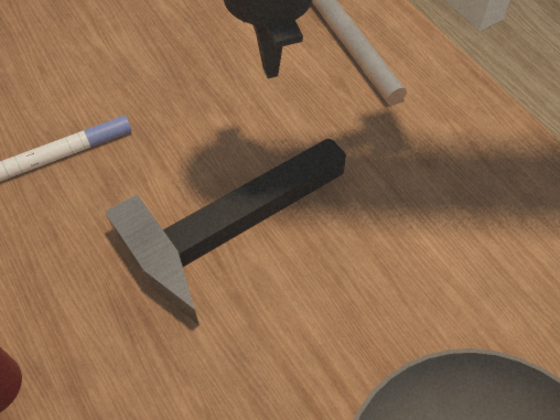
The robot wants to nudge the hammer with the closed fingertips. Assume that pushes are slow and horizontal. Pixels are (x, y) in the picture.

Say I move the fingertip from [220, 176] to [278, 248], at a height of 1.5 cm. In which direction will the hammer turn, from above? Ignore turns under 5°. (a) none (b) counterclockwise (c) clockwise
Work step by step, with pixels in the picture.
In the picture, it goes mostly down.
The center of mass is at [162, 247].
The push's line passes right of the center of mass.
Pushing down, right of the center of mass, turns it clockwise.
Answer: c
